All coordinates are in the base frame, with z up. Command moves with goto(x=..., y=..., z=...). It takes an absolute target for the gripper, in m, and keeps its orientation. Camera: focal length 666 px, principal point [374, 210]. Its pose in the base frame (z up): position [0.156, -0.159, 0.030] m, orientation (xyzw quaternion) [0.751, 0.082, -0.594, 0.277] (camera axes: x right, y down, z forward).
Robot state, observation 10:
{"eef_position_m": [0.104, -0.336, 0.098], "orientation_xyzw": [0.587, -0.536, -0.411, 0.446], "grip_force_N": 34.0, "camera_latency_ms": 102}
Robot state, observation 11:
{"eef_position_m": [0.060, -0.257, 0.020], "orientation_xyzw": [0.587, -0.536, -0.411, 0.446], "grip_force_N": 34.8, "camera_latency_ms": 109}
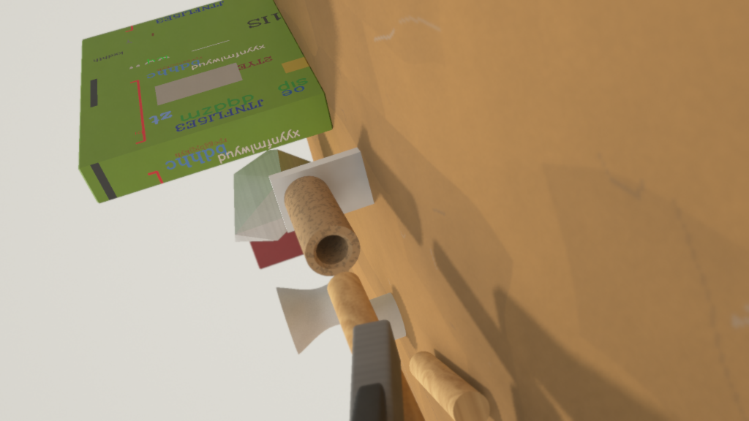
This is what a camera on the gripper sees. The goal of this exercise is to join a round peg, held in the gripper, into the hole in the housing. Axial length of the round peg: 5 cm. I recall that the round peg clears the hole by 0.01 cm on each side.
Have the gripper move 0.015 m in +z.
goto(x=0.060, y=-0.257, z=0.035)

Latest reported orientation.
[0.587, -0.536, -0.411, 0.446]

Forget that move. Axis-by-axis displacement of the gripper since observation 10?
[-0.044, 0.079, -0.078]

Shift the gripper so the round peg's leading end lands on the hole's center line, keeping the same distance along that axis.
goto(x=0.060, y=-0.254, z=0.019)
